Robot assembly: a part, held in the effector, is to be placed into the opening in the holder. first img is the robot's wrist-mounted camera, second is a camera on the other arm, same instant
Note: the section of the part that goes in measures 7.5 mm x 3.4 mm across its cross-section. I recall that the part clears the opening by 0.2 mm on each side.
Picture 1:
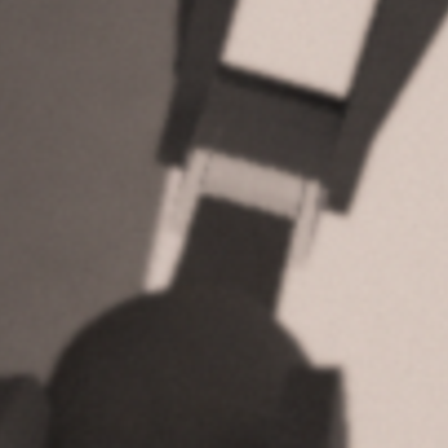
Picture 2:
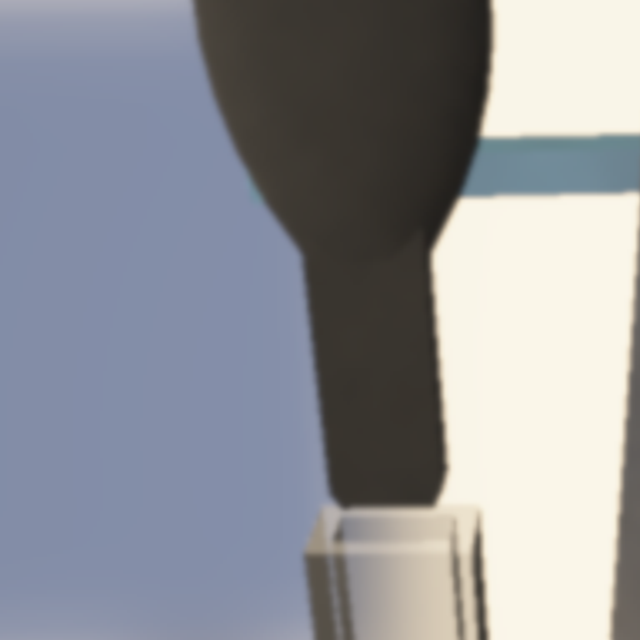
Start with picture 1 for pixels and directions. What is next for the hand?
It's lined up and straight, so slide it straight in.
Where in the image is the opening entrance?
(246, 211)
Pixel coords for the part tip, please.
(243, 220)
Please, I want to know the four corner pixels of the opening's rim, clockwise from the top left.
(202, 175), (303, 203), (289, 247), (189, 219)
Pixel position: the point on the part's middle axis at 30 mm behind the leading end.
(196, 393)
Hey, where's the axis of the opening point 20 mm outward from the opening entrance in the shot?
(217, 316)
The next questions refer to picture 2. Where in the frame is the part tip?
(391, 499)
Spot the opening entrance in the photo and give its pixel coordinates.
(394, 528)
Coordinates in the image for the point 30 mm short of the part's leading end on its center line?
(348, 46)
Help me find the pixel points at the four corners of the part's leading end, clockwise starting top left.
(348, 490), (440, 489), (435, 508), (341, 509)
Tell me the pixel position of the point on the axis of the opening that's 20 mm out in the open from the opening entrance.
(367, 245)
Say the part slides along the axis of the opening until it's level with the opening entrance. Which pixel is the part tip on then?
(394, 529)
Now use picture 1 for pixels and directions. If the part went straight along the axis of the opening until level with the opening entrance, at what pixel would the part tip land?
(246, 209)
